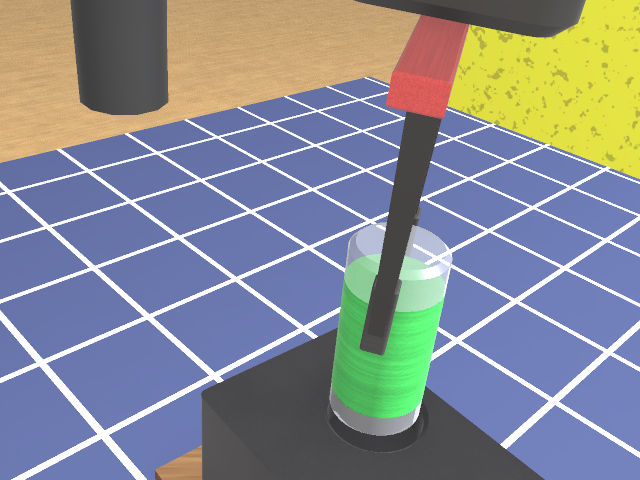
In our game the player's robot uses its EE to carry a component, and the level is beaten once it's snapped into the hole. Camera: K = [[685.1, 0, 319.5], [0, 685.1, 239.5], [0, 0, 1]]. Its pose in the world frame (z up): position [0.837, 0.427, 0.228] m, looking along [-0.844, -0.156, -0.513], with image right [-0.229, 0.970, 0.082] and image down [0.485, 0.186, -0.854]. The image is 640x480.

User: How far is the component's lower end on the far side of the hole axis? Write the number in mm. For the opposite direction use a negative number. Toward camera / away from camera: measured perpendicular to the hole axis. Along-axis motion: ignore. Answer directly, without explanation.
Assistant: 0.0

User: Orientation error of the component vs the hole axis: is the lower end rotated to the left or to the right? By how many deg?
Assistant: 0°

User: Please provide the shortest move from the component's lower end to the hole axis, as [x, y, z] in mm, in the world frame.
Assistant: [0.0, 1.0, 0.0]

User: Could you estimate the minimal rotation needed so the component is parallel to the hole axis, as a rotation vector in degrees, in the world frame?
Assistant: [0, 0, 0]

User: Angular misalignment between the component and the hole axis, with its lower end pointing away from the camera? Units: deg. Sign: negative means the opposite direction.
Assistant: 0

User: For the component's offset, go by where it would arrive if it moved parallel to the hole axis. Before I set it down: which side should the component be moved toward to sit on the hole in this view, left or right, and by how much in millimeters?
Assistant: Right, 1.0 millimeters

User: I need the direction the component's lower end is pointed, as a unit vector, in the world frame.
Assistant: [0.00, 0.00, -1.00]

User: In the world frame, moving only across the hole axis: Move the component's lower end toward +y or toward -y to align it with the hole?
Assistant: +y
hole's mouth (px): (375, 411)
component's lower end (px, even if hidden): (373, 405)
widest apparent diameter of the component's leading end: 79 px
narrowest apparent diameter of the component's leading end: 55 px
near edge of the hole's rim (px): (369, 447)
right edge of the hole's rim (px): (424, 420)
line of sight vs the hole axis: 46°
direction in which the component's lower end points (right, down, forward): [-0.08, 0.85, 0.51]
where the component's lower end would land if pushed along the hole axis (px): (372, 410)
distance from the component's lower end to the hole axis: 1.0 mm
